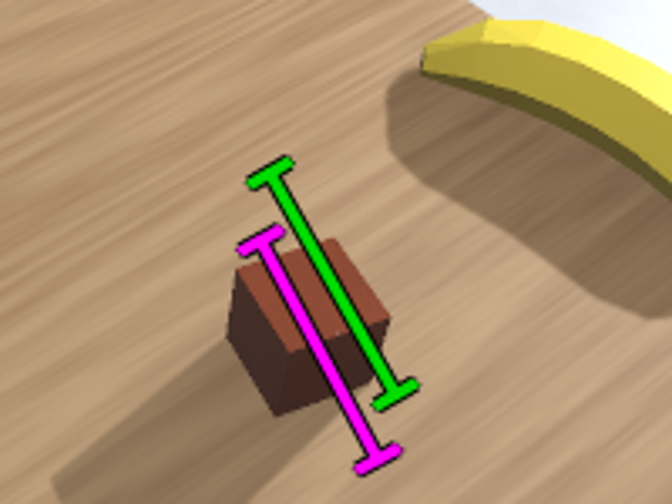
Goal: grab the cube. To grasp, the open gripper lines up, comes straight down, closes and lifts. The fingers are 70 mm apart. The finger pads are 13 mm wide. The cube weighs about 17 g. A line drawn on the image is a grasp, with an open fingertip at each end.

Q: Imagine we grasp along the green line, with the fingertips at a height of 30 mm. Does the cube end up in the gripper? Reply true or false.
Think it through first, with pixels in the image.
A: Open fingertips: (269, 173) and (395, 394)
Way in: clear.
Between the pads: nothing. They close 3 mm short of it.
Answer: false
